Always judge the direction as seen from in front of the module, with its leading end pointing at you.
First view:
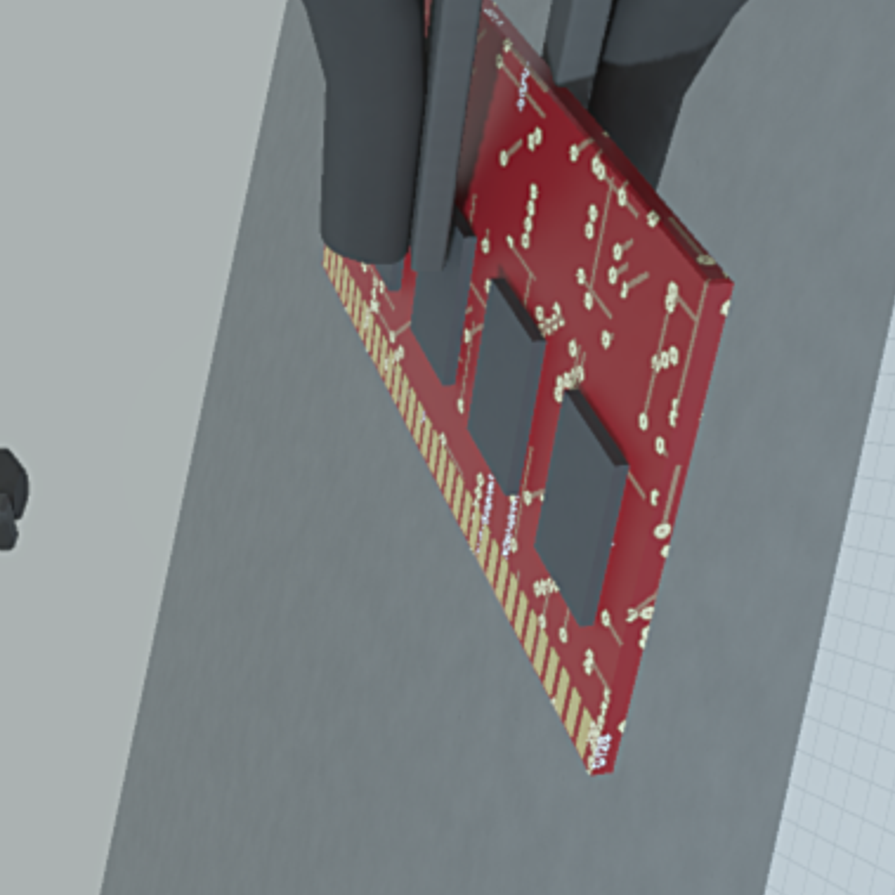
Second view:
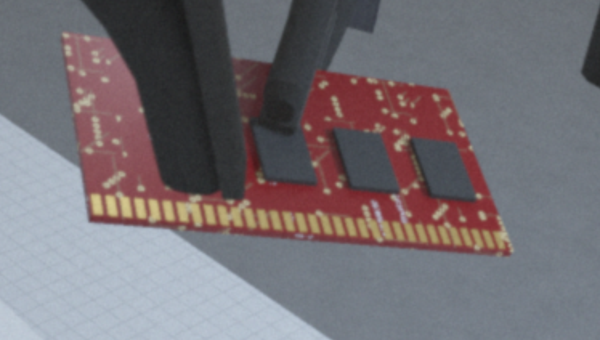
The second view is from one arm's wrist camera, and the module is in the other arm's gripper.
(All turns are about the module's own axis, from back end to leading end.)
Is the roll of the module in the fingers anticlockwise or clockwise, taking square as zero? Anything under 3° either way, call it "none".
Clockwise
